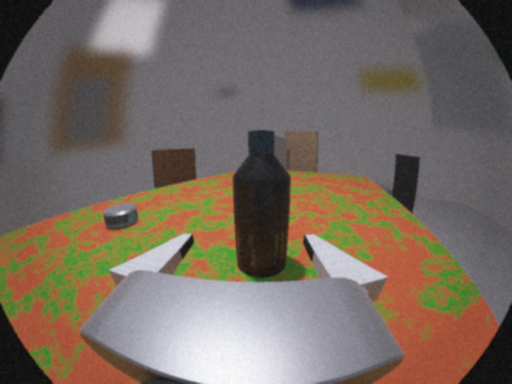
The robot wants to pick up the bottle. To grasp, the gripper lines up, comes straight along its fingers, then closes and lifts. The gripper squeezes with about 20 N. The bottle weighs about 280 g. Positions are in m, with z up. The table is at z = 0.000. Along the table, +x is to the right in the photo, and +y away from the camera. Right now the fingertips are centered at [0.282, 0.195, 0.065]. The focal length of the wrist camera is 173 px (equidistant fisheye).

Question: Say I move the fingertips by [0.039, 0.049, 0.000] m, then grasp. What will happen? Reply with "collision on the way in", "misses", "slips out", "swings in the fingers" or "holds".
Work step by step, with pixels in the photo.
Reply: Open fingertips: [242, 218] and [324, 216]
Their height above the table: 0.065 m
Way in: a finger hits the bottle at [240, 226].
Answer: collision on the way in
